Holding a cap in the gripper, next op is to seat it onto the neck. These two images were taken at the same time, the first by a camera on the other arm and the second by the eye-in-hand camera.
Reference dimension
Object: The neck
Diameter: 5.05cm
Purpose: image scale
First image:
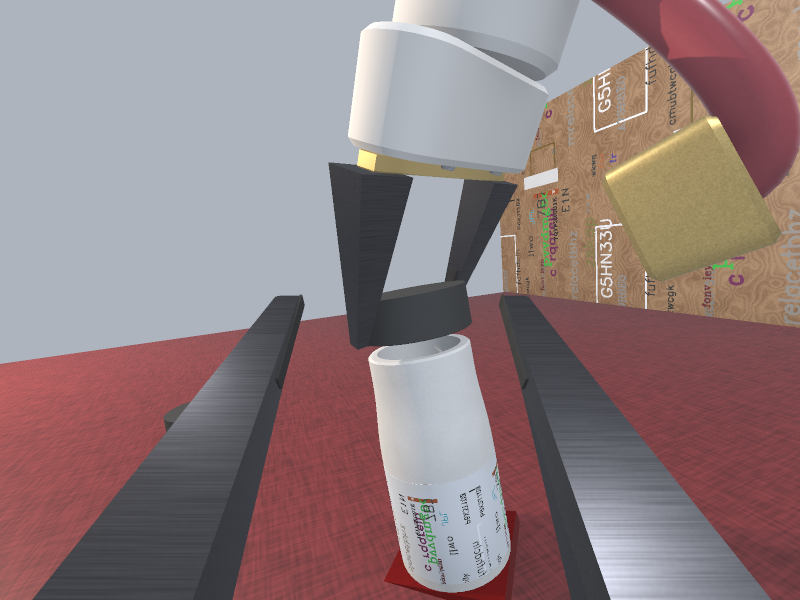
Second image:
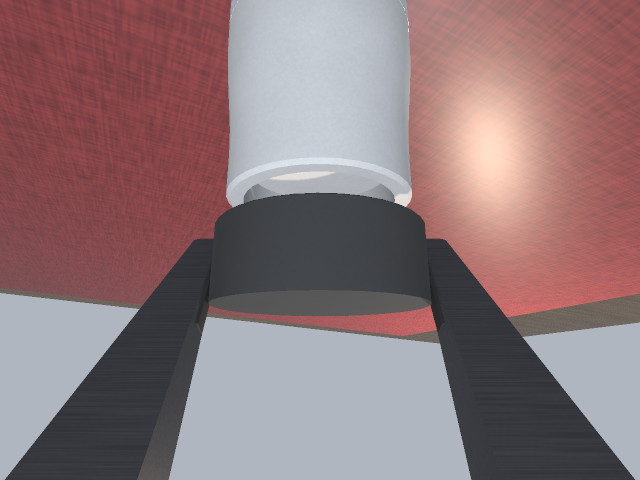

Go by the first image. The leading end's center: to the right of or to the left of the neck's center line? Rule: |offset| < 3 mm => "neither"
neither

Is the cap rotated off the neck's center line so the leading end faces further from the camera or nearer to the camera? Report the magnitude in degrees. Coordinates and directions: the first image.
0 deg
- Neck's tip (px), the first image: [418, 346]
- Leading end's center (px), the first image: [415, 330]
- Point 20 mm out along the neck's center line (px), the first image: [411, 306]
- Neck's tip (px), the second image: [319, 205]
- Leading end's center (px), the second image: [319, 233]
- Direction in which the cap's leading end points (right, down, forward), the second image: [0.00, -0.96, 0.28]
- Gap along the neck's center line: 8.2 mm
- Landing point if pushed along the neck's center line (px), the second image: [319, 205]
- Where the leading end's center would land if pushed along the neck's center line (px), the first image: [418, 346]
